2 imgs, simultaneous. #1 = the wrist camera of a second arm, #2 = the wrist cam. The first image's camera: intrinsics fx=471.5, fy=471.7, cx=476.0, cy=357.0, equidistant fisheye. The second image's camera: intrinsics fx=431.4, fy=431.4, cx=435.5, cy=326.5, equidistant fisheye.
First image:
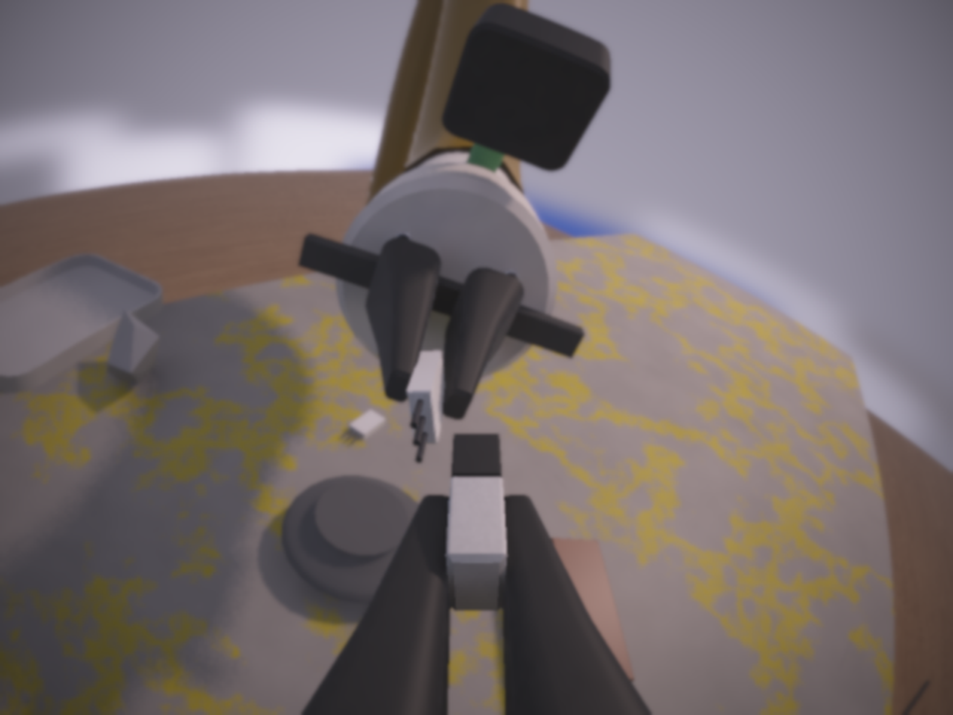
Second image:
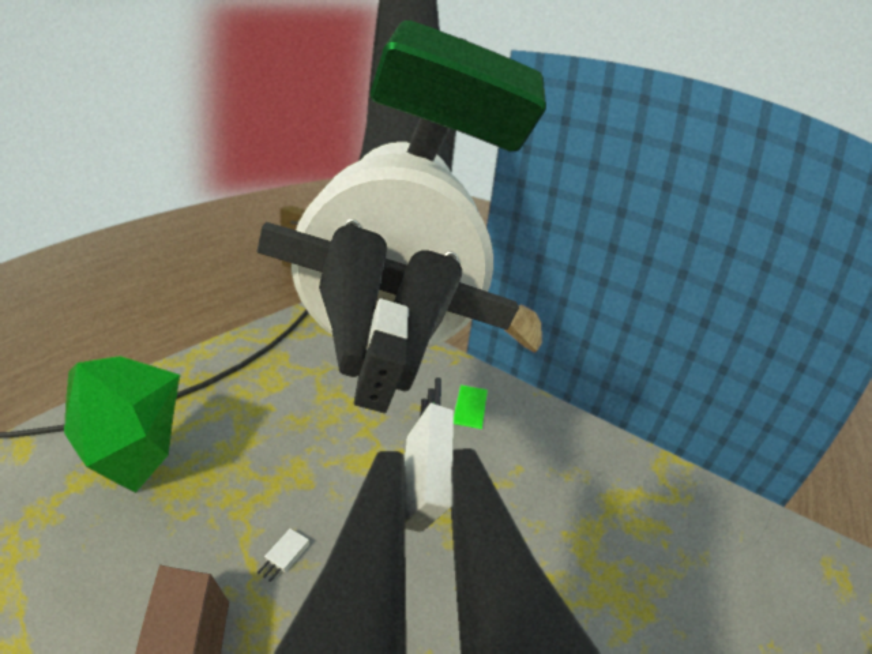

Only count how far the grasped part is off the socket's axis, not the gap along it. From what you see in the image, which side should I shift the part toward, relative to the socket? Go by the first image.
The right
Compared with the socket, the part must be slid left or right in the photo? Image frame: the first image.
Right
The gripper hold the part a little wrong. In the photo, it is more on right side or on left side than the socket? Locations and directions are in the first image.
Left side
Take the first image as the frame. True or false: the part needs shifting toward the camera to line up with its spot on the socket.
False
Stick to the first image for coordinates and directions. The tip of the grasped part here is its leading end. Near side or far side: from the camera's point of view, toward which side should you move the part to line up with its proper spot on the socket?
Far side
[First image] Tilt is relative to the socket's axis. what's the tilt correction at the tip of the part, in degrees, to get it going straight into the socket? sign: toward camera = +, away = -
-9°
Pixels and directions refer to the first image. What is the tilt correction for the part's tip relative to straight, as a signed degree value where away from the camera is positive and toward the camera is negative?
+9°
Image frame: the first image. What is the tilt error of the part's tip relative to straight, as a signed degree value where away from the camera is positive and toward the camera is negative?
-9°
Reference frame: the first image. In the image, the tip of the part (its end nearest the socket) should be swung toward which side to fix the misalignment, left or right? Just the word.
right
